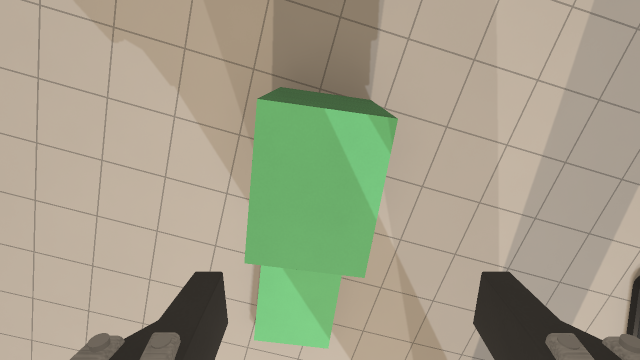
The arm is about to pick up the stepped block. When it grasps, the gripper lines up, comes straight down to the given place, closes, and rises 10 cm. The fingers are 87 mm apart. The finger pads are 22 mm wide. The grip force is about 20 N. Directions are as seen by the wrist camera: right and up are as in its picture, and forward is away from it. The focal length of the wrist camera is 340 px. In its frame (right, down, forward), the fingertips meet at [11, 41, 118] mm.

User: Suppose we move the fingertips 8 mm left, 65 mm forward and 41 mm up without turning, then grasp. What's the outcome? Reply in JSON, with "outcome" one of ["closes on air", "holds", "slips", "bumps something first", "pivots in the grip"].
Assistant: {"outcome": "holds"}
